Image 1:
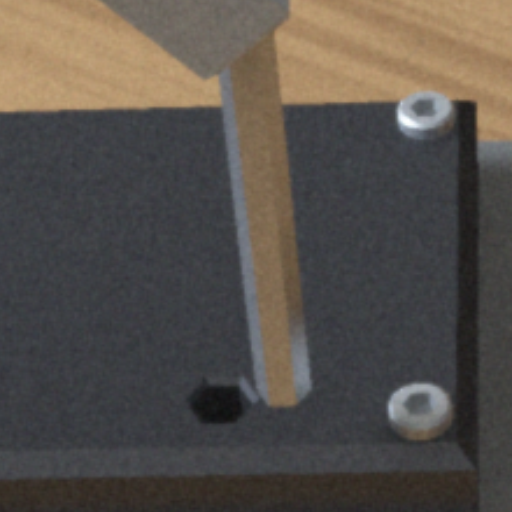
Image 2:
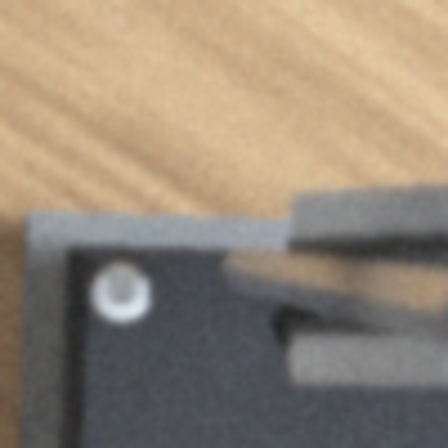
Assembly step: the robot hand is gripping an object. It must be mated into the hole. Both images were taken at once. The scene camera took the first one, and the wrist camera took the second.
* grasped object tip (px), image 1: [284, 392]
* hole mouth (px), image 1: [221, 399]
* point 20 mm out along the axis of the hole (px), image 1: [200, 255]
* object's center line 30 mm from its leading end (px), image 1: [256, 144]
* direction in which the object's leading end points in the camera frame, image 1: [0.05, 0.71, 0.71]
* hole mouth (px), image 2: [295, 324]
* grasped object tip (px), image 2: [244, 268]
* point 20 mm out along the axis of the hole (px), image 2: [334, 323]
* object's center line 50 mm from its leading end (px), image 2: [352, 287]
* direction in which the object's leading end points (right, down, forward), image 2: [-0.17, -0.07, 0.98]
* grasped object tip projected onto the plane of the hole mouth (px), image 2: [234, 270]
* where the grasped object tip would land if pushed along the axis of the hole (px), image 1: [290, 441]
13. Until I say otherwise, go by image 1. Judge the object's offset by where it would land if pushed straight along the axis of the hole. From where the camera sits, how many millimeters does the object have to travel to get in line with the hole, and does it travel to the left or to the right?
6.2 mm, to the left
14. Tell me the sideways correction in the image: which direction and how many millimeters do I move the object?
Left, 6.2 mm
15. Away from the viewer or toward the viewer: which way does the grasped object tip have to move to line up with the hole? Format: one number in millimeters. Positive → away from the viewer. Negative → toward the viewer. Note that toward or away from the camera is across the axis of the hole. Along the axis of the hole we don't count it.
+6.9
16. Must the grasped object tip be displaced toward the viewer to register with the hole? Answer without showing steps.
no
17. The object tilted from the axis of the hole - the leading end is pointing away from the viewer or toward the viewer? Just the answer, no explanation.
toward
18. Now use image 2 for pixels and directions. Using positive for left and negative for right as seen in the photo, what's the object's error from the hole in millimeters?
+7.0 mm
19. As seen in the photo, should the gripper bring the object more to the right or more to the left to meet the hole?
It should bring it more to the right.
